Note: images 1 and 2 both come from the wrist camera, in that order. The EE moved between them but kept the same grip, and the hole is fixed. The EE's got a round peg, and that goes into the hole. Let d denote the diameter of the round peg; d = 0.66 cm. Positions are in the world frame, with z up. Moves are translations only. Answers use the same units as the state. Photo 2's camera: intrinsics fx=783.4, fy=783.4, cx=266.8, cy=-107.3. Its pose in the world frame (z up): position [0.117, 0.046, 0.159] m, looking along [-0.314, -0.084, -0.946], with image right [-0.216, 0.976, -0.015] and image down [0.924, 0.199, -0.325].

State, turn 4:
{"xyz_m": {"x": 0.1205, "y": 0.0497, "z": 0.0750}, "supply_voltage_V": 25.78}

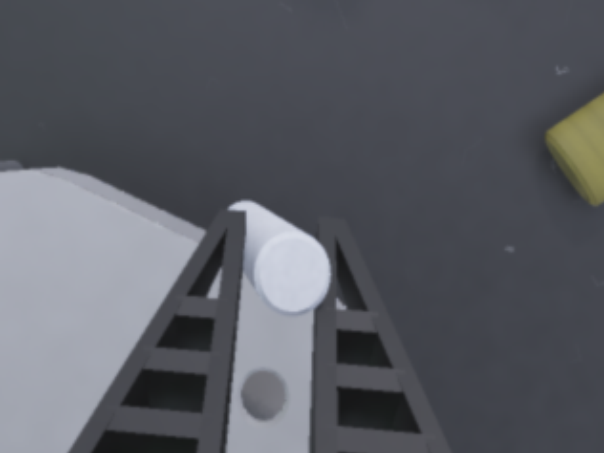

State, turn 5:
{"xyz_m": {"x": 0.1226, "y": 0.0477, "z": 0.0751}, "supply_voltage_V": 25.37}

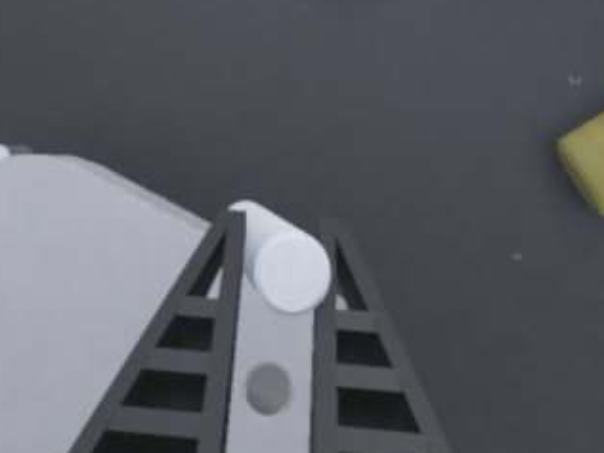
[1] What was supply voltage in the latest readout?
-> 25.37 V

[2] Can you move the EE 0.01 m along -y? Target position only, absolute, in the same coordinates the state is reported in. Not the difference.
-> {"x": 0.1226, "y": 0.0377, "z": 0.0751}

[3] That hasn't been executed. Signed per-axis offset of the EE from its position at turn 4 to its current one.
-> {"x": 0.0021, "y": -0.0020, "z": 0.0001}
